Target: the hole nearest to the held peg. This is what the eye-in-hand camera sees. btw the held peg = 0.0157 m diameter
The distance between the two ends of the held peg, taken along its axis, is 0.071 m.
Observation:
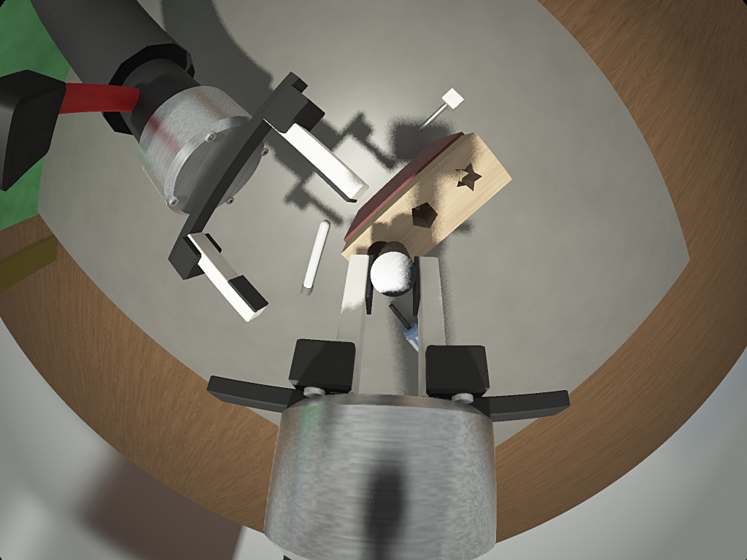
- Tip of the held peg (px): (394, 254)
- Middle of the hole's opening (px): (381, 254)
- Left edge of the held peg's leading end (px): (380, 254)
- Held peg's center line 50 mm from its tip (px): (393, 266)
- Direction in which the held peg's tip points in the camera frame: [0.07, -0.19, 0.98]
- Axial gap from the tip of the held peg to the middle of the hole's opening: 3.6 mm
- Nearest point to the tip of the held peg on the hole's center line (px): (381, 256)
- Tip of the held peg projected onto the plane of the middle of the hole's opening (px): (393, 252)
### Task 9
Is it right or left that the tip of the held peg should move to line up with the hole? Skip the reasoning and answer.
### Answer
Left
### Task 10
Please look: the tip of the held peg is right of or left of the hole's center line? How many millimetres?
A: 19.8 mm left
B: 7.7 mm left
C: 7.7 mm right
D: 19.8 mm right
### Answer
C
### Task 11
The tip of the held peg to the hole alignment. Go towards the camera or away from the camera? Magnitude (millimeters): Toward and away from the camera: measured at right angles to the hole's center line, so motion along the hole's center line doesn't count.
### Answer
Away, 0.9 mm
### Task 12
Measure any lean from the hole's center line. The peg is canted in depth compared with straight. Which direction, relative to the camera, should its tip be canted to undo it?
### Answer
Toward the camera
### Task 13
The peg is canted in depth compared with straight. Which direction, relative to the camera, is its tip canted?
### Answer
Away from the camera
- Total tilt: 13°
